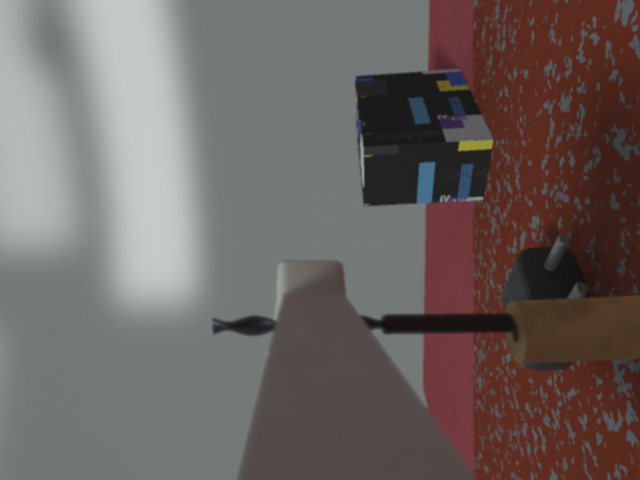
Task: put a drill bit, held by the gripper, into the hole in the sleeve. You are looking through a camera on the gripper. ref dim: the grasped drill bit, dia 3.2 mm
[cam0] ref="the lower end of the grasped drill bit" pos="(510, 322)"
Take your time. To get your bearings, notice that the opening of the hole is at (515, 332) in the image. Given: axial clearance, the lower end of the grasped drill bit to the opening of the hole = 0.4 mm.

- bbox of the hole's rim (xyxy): [511, 321, 518, 342]
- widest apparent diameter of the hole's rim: 22 px
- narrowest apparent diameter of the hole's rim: 7 px
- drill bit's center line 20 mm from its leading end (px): (392, 324)
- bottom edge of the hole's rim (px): (516, 342)
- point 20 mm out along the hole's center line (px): (391, 337)
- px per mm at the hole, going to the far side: 2.0
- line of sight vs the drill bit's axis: 62°
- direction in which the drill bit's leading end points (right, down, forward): [0.99, 0.01, 0.13]
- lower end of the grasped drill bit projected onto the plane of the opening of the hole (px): (513, 322)
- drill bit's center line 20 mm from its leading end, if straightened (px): (388, 327)
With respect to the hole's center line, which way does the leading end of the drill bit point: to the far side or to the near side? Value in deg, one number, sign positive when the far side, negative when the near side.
11
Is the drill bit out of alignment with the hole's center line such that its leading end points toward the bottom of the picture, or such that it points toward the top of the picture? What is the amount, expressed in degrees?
2° down
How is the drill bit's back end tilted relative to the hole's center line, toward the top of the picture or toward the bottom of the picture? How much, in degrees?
2° up
